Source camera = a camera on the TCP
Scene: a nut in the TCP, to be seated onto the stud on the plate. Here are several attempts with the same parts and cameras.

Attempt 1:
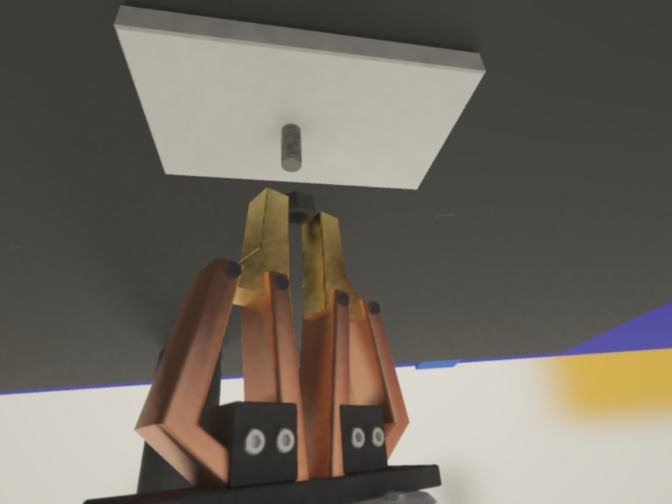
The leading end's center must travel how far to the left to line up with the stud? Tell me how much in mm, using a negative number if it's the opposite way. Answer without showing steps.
+0.8

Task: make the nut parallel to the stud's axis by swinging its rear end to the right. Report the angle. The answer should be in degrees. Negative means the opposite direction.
-6.7

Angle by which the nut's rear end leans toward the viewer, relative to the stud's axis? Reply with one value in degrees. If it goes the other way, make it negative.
-5.3

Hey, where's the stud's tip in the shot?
[291, 165]

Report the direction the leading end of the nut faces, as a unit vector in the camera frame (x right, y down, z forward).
[-0.17, -0.92, 0.35]

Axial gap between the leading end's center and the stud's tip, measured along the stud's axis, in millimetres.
15.4 mm

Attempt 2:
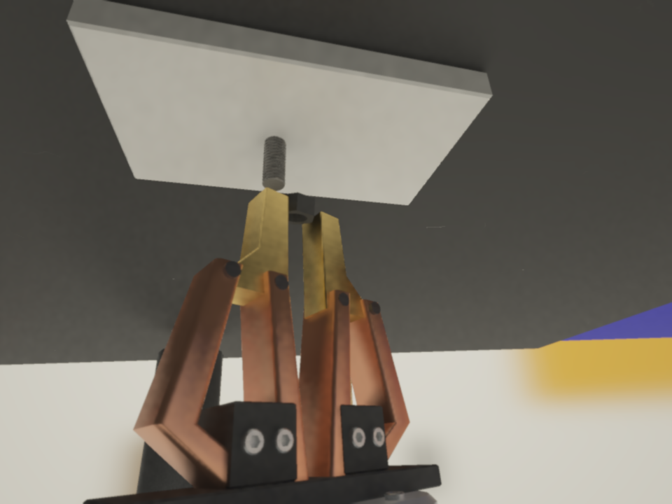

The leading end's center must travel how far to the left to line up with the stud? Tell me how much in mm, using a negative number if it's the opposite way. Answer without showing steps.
+8.0

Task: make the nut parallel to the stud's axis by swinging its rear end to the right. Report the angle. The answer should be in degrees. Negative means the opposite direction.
+2.6

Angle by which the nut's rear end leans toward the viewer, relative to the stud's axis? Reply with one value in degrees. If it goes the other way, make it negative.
-9.2

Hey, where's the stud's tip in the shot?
[273, 185]

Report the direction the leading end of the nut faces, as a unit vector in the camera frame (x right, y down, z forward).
[0.03, -0.97, 0.25]

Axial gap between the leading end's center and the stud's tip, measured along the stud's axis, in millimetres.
1.3 mm

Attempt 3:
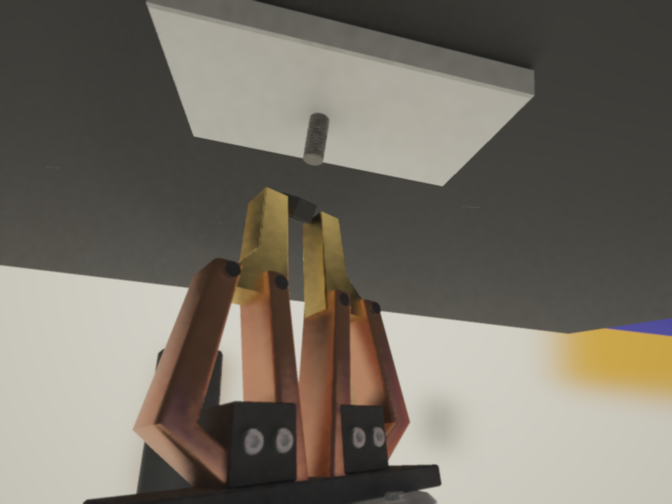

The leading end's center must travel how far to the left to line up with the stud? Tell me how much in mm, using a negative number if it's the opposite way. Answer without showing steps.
-2.3

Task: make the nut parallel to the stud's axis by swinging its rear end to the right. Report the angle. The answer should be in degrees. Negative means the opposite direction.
+11.1

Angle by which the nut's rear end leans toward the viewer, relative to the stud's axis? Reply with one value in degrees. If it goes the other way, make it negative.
-16.5

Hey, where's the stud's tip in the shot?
[312, 160]

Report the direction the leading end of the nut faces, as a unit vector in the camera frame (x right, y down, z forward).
[0.35, -0.94, 0.00]

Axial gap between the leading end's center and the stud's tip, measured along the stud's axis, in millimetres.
17.4 mm

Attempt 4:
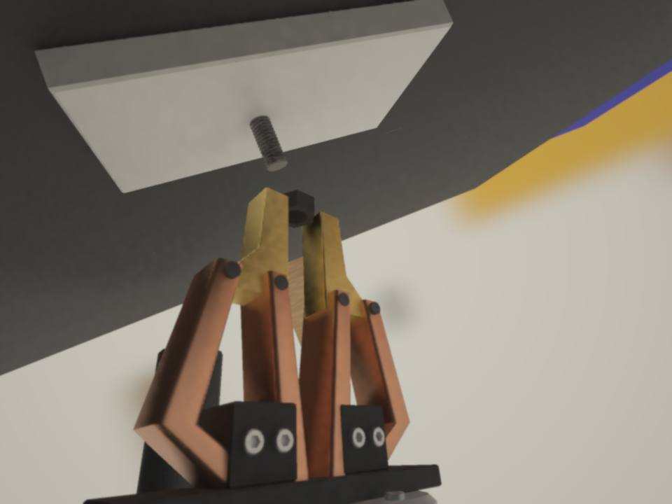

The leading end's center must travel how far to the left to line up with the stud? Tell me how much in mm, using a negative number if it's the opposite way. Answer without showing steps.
+1.1

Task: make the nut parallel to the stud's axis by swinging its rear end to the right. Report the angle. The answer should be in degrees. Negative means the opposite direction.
+17.4

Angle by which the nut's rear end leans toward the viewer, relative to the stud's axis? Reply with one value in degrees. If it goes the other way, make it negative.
+23.2

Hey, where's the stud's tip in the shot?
[277, 166]

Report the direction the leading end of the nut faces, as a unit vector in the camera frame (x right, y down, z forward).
[-0.06, -0.89, 0.45]

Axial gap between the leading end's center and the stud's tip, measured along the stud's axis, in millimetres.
14.0 mm

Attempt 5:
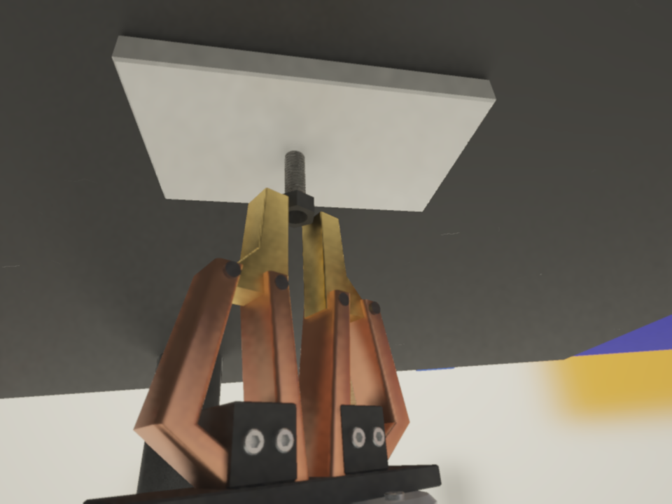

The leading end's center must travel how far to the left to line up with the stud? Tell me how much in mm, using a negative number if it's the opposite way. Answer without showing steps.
0.0

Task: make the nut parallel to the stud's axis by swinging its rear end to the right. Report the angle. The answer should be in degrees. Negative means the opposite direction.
0.0

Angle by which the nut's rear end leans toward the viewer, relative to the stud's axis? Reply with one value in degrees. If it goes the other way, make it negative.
0.0

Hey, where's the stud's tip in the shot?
[295, 195]

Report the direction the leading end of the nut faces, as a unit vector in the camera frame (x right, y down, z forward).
[-0.06, -0.89, 0.45]

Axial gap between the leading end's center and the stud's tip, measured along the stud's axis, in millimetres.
2.9 mm

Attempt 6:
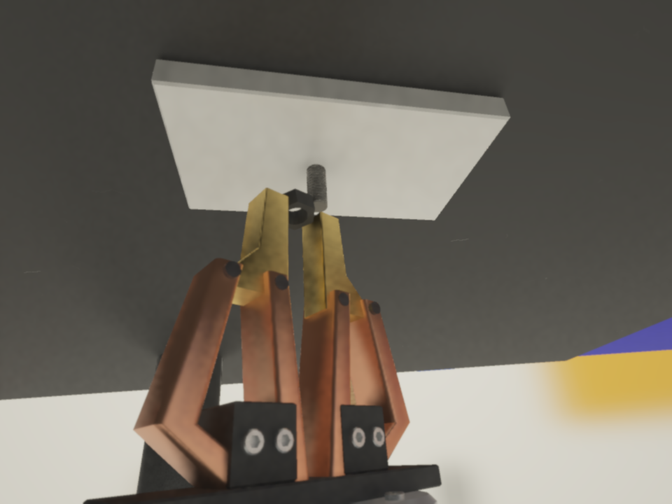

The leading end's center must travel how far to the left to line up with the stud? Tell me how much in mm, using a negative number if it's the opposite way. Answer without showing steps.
-8.9

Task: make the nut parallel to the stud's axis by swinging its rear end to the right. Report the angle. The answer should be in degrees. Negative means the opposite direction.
-7.2

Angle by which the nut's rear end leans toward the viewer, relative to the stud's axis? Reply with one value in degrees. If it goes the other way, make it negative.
+8.1

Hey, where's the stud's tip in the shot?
[317, 207]

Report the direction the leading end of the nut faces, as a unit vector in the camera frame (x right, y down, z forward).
[-0.19, -0.81, 0.56]

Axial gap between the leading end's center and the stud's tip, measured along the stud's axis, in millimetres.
2.4 mm

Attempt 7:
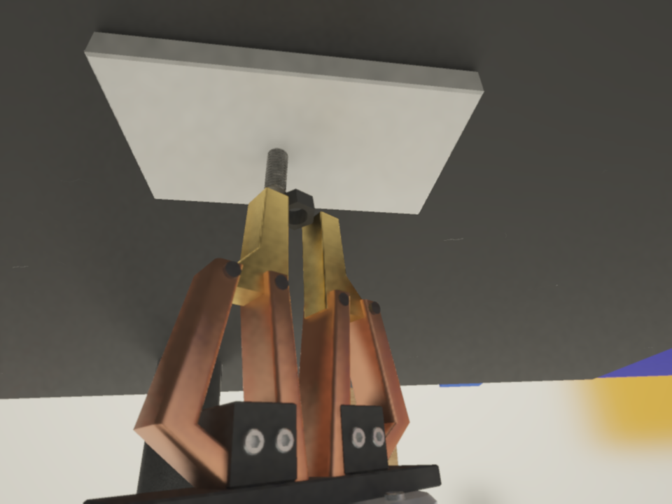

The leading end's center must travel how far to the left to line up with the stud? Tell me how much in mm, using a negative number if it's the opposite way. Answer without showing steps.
+7.1

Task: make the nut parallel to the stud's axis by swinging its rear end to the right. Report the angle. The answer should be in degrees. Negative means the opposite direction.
-6.9

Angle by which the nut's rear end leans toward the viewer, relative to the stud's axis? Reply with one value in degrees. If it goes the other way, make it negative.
+7.6

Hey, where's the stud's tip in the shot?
[274, 193]

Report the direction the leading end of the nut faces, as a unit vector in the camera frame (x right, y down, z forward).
[-0.15, -0.81, 0.57]

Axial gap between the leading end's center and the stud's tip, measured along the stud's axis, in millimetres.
1.3 mm

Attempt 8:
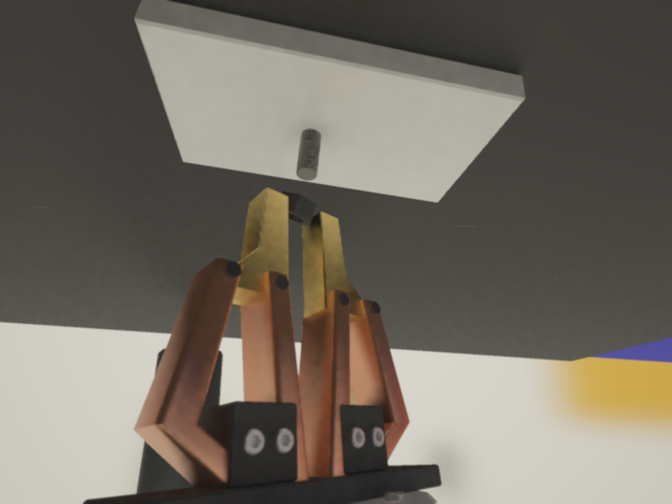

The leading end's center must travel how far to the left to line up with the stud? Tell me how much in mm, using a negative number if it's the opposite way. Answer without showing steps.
-1.2

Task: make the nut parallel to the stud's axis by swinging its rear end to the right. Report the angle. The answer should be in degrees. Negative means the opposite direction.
+14.9

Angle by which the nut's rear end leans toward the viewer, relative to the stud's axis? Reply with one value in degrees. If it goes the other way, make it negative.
-13.1

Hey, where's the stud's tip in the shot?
[306, 174]

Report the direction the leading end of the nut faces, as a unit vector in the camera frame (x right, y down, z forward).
[0.36, -0.92, 0.18]

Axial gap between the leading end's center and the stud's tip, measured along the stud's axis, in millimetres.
10.0 mm
